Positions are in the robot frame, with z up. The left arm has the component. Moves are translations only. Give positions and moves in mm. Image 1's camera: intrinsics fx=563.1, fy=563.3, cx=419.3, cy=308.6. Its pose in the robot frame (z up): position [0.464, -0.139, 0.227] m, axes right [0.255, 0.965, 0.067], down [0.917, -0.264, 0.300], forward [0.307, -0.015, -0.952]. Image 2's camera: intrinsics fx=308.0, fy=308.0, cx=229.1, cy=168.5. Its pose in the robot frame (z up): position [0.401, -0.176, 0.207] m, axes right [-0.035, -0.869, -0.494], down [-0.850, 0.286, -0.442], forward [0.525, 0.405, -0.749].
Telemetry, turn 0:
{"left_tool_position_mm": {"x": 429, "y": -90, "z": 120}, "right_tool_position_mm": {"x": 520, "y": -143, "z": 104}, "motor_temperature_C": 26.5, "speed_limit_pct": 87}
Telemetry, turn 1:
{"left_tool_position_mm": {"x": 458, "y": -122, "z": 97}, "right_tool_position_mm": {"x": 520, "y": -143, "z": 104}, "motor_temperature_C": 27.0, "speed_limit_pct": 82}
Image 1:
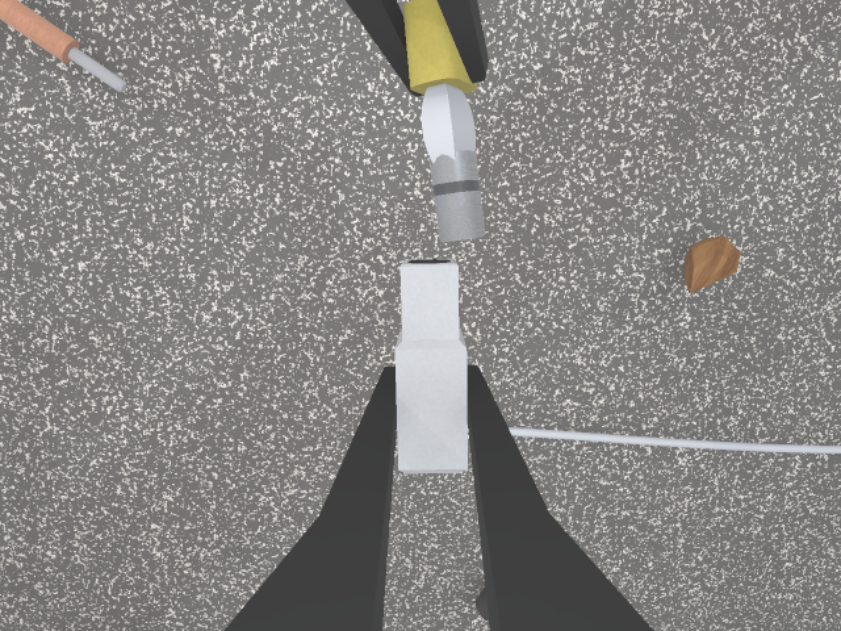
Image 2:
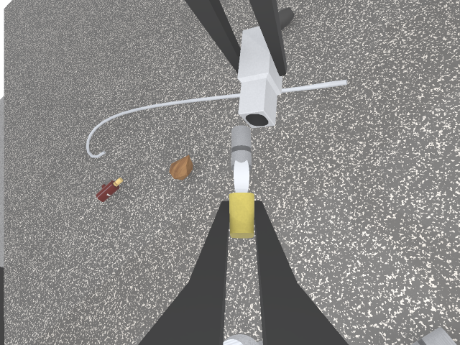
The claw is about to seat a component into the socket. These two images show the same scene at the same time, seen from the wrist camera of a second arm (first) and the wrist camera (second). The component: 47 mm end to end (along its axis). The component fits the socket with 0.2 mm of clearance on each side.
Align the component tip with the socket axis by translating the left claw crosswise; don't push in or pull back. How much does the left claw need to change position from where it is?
{"x": -2, "y": -7, "z": -1}

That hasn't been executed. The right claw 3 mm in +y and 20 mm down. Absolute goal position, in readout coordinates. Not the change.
{"x": 520, "y": -140, "z": 84}
